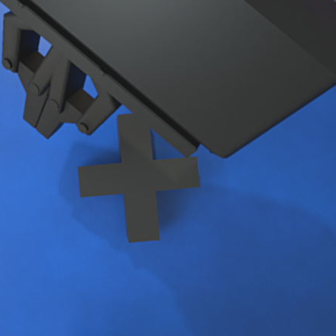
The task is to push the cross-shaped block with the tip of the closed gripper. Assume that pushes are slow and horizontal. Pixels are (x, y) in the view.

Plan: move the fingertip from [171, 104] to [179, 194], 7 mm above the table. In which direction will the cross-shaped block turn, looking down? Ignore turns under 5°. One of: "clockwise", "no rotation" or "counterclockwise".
clockwise
